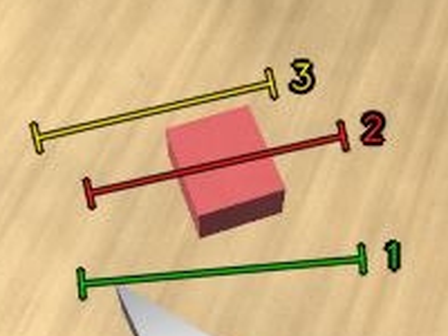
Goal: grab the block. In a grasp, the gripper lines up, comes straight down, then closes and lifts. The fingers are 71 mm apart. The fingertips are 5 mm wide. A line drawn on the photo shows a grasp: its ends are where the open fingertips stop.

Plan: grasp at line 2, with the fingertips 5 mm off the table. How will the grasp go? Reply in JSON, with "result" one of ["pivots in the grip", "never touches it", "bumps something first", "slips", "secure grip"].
{"result": "secure grip"}
